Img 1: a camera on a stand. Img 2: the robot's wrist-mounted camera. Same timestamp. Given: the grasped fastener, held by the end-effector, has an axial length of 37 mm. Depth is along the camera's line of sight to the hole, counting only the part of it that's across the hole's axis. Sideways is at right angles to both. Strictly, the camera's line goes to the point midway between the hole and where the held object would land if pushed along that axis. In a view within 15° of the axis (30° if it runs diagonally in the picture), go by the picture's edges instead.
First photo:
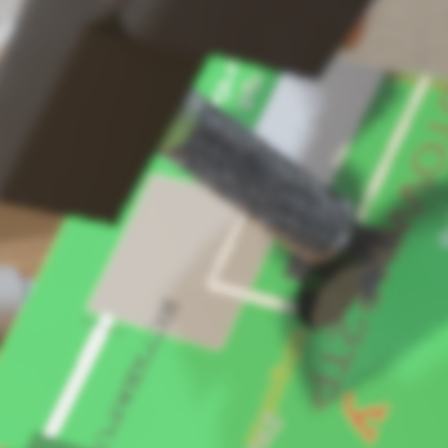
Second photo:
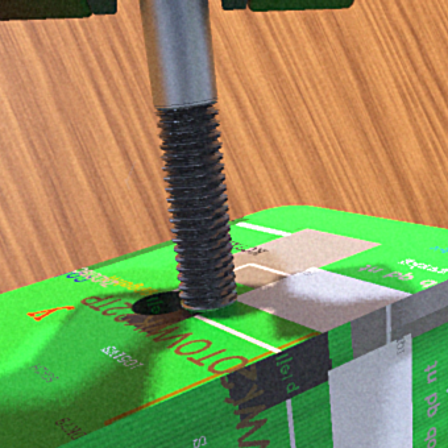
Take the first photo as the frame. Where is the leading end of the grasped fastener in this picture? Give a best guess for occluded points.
(326, 230)

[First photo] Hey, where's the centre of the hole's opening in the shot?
(327, 290)

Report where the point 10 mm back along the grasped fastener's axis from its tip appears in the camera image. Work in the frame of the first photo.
(247, 172)

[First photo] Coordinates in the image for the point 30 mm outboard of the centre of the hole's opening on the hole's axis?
(73, 116)

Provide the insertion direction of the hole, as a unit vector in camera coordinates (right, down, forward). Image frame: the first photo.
[0.60, 0.48, 0.64]

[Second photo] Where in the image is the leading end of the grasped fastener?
(209, 302)

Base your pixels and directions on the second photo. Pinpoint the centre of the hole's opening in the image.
(162, 302)

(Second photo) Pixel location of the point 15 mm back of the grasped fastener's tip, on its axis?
(191, 148)

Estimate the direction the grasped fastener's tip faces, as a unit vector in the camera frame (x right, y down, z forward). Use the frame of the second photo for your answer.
[0.12, 0.88, 0.46]

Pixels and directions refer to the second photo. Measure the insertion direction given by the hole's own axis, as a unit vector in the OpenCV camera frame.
[0.15, 0.88, 0.46]

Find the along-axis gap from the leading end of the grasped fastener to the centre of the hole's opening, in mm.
0.2

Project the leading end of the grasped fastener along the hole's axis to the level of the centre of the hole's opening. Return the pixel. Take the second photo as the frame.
(209, 304)

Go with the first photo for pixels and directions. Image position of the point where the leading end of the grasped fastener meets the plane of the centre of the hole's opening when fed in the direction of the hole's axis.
(328, 231)

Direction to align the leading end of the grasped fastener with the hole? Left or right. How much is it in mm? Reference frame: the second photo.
4.7 mm left

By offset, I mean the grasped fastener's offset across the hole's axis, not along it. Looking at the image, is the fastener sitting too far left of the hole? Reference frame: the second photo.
No

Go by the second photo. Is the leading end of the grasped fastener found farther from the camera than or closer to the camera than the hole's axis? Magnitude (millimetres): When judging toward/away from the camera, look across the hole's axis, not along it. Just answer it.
2.8 mm closer

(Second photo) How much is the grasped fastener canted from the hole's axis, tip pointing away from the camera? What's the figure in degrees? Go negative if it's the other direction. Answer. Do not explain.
0.2

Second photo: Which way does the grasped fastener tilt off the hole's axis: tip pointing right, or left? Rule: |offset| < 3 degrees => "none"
none

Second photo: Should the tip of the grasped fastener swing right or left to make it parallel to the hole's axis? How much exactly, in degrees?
1.6 degrees right

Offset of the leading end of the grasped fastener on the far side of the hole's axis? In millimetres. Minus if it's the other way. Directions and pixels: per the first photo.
3.9

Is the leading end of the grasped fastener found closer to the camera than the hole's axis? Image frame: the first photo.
No
